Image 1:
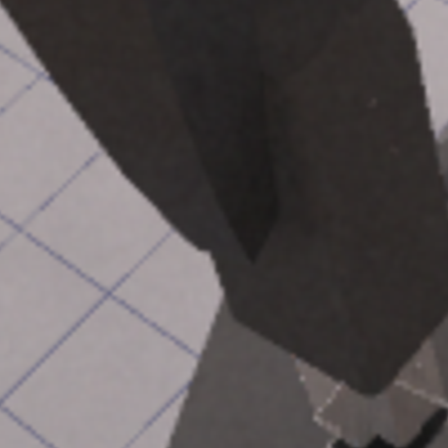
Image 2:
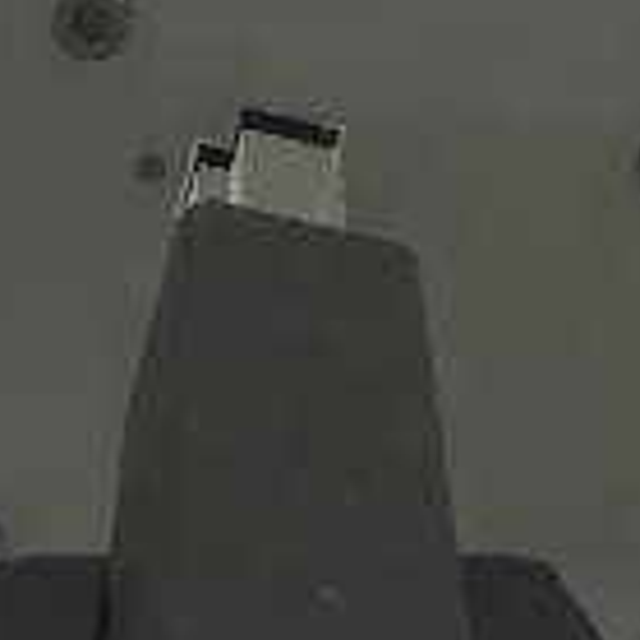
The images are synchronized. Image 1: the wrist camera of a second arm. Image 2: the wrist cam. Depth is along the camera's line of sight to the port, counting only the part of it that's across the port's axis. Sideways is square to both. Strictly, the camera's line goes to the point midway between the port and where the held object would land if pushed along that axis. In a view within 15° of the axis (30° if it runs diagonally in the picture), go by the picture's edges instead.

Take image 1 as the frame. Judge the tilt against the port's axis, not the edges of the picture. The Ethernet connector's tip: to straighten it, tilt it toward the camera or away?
Toward, by 6°.
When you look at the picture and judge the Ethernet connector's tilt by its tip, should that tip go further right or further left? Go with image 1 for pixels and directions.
The tip should go further right.
